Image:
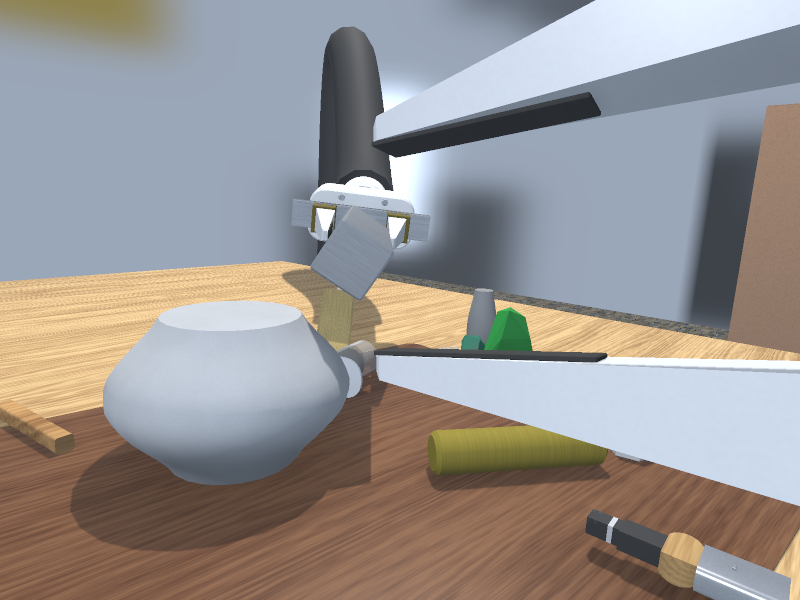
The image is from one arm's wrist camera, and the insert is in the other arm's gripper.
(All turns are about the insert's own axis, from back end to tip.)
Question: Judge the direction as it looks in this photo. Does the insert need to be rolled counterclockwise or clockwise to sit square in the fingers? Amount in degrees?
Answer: 28° counterclockwise
